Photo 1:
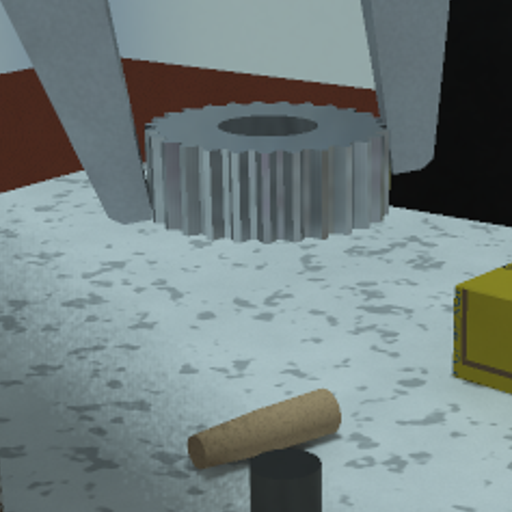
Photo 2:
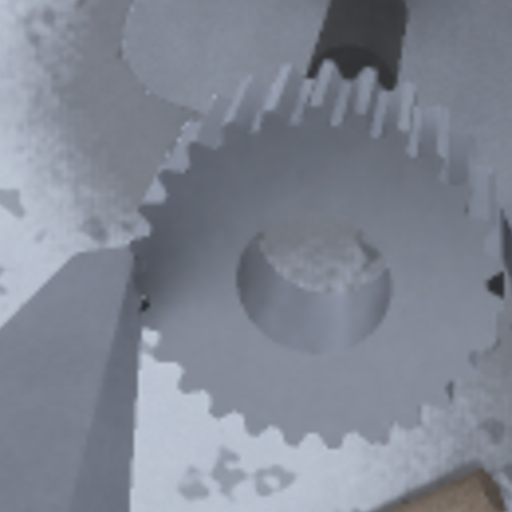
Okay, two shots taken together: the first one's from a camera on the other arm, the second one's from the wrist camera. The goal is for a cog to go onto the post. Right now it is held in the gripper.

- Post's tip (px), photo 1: (285, 463)
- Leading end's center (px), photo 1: (269, 209)
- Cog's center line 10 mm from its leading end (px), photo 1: (268, 147)
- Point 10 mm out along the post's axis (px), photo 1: (283, 410)
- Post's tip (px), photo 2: (349, 88)
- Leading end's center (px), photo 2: (327, 228)
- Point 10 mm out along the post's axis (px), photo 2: (343, 115)
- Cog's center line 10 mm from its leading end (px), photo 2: (317, 269)
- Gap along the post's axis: 44.9 mm
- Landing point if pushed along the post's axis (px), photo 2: (359, 88)
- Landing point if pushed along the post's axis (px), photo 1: (277, 464)

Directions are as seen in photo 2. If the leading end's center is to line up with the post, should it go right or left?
Left

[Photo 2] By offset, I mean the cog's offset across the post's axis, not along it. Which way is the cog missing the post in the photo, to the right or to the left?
It's missing it to the right.

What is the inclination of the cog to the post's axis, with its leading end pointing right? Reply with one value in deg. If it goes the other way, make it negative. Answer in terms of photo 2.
1

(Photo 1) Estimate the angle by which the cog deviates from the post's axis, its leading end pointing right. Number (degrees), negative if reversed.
-1
